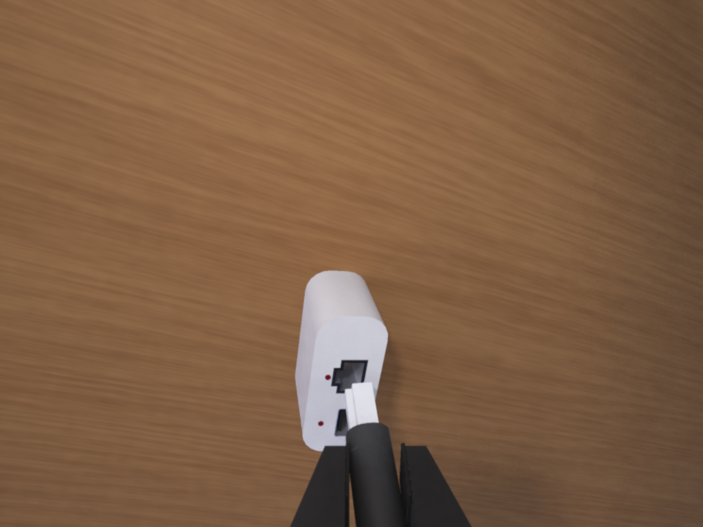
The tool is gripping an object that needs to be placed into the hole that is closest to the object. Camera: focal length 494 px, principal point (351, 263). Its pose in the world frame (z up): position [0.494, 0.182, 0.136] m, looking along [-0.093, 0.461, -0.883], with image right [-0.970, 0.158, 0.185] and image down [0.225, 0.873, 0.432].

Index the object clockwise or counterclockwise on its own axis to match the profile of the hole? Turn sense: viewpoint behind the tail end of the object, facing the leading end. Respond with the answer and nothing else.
clockwise
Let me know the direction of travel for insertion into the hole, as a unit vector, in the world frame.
[0.00, 0.00, -1.00]
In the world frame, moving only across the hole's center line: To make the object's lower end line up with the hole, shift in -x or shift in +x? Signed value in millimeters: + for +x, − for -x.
1.6
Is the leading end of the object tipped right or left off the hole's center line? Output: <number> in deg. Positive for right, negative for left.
7.5
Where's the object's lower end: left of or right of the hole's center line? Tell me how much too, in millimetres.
right, 1.5 mm
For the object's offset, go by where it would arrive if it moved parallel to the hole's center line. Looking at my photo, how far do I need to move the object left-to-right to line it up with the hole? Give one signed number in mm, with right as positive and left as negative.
-1.5 mm
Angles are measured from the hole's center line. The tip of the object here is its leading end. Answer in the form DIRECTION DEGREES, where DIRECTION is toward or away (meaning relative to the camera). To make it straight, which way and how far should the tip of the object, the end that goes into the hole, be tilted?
away 19.5
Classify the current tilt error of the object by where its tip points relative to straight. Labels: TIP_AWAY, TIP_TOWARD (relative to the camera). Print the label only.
TIP_TOWARD
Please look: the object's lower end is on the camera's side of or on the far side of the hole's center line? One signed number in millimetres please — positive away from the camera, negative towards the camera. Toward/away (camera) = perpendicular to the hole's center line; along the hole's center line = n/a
2.8
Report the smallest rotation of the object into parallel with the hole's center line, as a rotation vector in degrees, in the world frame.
[20, -6, 0]
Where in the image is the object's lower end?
(360, 391)
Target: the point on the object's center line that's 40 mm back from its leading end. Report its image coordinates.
(379, 516)
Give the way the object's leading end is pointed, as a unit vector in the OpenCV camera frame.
[-0.12, -0.72, 0.68]
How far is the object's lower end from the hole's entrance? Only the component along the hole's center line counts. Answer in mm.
5.0 mm
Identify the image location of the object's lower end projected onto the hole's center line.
(354, 386)
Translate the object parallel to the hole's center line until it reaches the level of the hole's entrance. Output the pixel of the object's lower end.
(357, 381)
